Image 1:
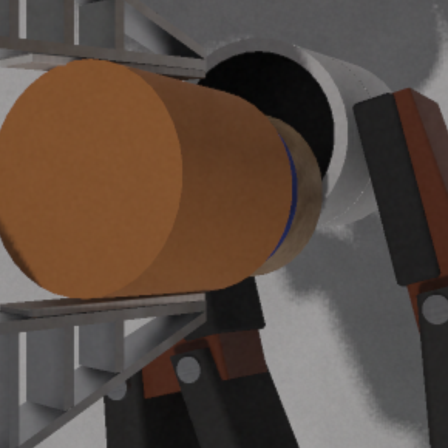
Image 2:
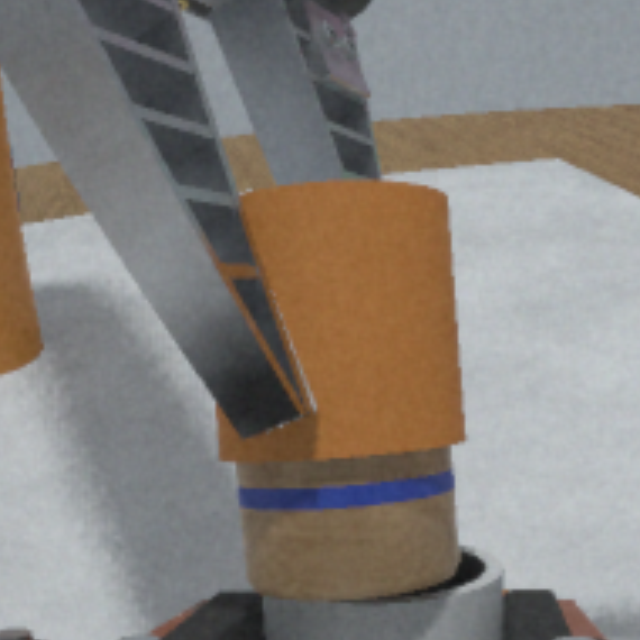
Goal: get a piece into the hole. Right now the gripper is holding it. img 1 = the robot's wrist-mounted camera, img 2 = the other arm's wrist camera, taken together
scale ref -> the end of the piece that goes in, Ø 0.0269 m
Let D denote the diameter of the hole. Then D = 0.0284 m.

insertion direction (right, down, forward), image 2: [0.02, 1.00, 0.09]
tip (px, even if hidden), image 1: [251, 195]
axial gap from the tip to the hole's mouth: 1.4 mm
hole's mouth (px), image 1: [254, 135]
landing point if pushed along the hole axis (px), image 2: [354, 588]
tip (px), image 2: [353, 577]
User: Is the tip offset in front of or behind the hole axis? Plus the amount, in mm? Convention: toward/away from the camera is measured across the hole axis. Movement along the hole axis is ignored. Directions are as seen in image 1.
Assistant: in front, 0.6 mm
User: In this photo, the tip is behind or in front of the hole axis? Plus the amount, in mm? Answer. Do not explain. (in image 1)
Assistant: in front, 0.6 mm
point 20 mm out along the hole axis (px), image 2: [377, 421]
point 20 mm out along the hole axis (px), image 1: [201, 130]
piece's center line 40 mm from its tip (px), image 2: [329, 258]
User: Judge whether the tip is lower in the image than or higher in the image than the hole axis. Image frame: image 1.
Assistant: lower
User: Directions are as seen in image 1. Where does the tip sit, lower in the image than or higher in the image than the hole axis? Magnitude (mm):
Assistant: lower, 9.9 mm
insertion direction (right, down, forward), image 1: [0.43, 0.00, 0.90]
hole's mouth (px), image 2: [381, 568]
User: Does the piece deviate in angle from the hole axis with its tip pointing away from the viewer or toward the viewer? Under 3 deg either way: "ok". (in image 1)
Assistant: toward
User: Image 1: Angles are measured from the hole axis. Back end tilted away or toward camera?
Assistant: away
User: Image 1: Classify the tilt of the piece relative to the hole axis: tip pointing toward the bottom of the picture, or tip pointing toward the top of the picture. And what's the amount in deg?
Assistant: down, 3 deg
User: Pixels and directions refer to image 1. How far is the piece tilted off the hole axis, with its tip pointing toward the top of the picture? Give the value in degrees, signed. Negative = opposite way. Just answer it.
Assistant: -3
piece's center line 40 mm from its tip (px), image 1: [110, 181]
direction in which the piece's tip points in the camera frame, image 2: [0.07, 1.00, 0.02]
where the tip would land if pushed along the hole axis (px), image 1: [255, 195]
